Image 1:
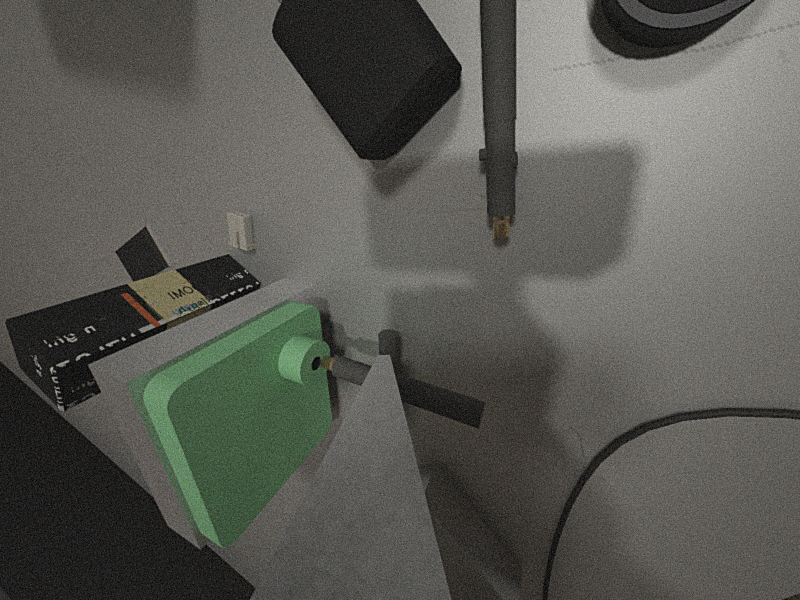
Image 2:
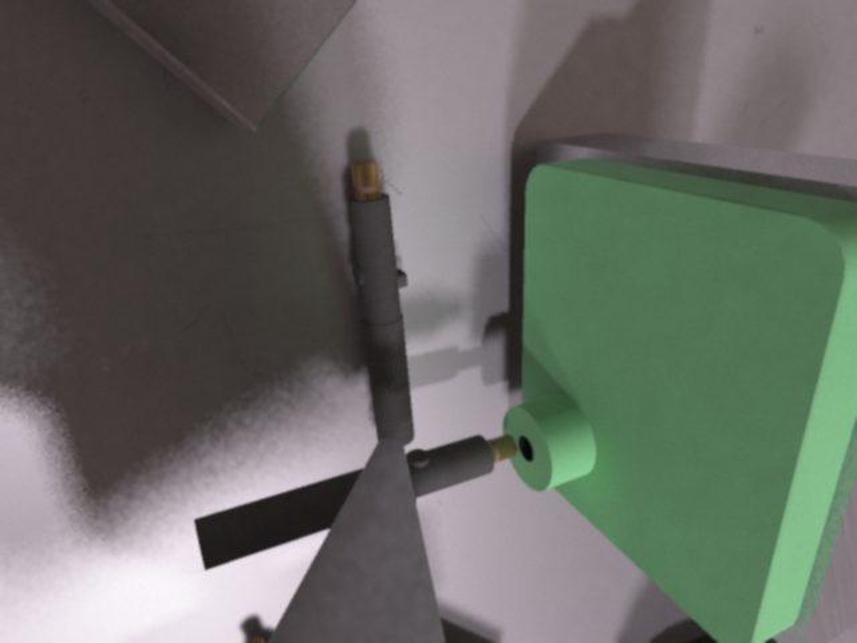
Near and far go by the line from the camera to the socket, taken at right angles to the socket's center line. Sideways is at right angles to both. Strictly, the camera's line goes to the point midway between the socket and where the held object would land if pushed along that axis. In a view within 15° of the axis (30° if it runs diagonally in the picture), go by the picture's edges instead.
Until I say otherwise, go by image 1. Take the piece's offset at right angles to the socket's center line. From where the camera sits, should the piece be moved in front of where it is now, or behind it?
in front

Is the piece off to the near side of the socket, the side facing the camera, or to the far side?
far

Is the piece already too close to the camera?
No

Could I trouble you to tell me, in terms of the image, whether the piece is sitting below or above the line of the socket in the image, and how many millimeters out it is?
Above, 2 mm

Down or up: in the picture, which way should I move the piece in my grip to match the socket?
down

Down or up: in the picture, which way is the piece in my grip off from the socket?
up
